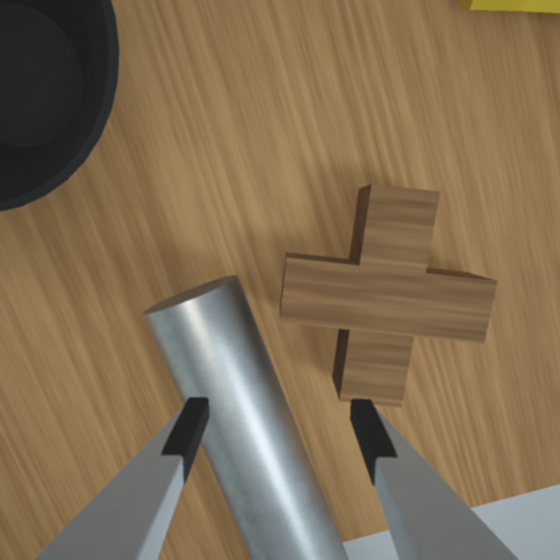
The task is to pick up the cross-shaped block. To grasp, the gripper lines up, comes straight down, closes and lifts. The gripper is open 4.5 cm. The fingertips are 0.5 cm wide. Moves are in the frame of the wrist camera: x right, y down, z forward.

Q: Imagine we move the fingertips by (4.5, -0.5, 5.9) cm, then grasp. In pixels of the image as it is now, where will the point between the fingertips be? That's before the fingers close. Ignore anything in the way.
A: (373, 355)

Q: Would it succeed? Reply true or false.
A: true

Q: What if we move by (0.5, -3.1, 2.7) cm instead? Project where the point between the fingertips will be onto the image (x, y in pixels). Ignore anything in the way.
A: (291, 306)

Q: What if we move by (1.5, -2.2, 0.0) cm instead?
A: (326, 341)

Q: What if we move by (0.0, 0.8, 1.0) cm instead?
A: (279, 422)

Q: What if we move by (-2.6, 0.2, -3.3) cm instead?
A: (165, 467)

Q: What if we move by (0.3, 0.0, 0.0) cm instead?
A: (288, 408)

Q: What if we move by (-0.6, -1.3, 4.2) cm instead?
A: (266, 343)
